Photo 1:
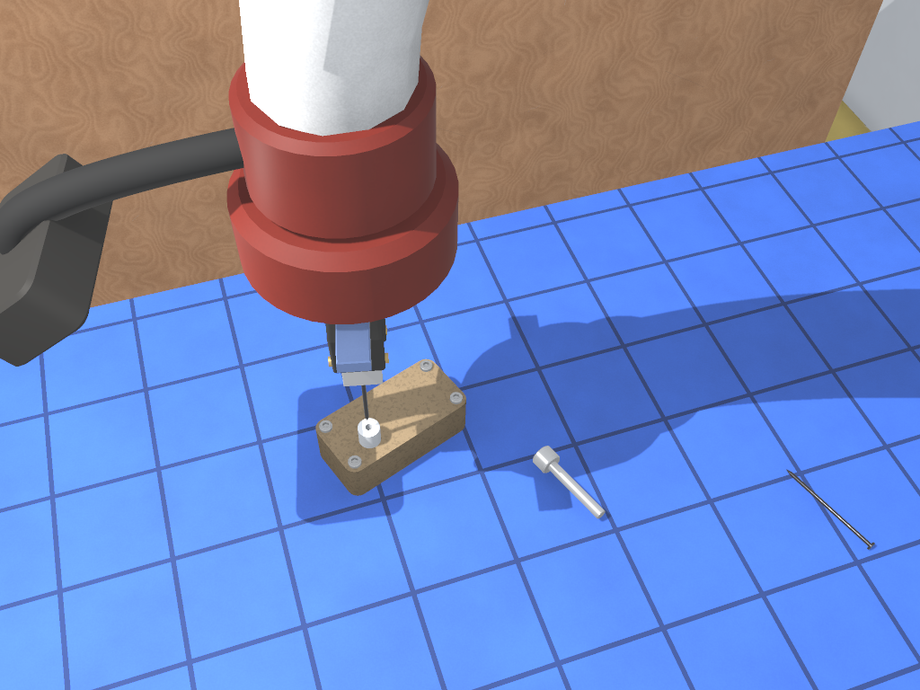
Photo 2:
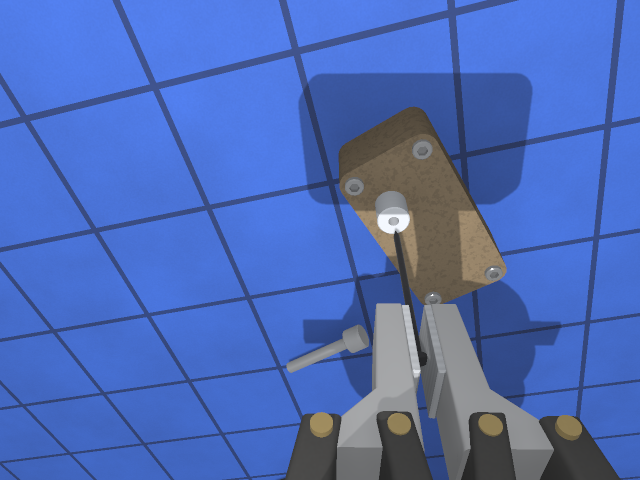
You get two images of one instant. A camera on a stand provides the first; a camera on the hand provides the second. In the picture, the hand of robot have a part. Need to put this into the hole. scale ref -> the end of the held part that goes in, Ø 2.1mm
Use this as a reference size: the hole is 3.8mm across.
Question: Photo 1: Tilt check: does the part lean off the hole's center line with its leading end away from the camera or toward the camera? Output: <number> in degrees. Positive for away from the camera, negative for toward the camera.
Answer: 0
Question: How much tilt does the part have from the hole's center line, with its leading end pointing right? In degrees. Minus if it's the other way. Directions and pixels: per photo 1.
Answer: 0
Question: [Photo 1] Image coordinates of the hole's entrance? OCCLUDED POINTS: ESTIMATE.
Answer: (368, 427)
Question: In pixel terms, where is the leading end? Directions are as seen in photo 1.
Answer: (367, 420)
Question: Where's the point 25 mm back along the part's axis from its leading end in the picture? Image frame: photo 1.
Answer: (364, 391)
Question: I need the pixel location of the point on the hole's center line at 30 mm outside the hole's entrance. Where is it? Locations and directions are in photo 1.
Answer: (365, 392)
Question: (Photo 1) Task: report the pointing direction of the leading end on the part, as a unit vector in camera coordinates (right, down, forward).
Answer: [-0.02, 0.62, 0.79]
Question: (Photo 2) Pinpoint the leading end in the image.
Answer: (395, 231)
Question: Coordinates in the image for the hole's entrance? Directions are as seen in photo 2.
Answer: (393, 221)
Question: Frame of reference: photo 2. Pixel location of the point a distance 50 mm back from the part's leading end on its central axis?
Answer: (416, 343)
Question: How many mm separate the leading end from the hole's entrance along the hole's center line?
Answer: 6 mm
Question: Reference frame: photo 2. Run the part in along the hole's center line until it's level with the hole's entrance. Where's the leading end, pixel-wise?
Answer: (393, 220)
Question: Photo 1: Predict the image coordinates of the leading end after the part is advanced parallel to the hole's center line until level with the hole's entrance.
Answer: (368, 427)
